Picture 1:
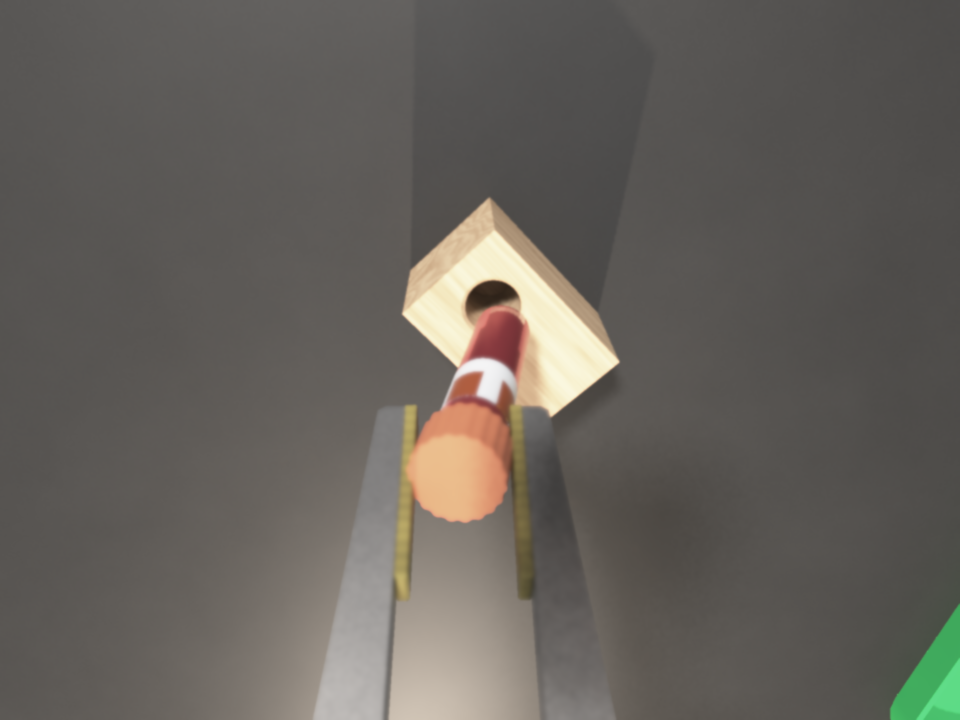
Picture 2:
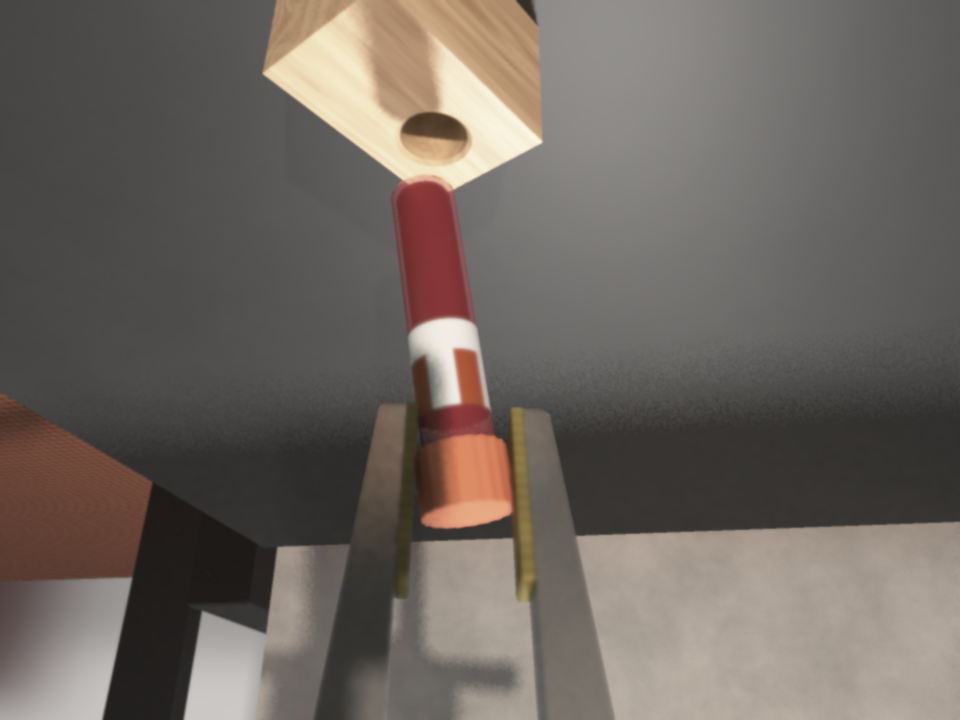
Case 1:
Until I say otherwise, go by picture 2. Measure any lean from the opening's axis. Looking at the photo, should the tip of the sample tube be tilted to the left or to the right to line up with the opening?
To the right.

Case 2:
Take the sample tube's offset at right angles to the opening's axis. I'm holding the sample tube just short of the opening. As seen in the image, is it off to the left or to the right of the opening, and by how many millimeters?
To the left, 1.8 mm

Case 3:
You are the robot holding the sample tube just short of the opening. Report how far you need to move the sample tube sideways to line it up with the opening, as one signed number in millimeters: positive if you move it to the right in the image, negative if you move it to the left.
+1.8 mm

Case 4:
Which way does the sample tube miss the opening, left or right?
left
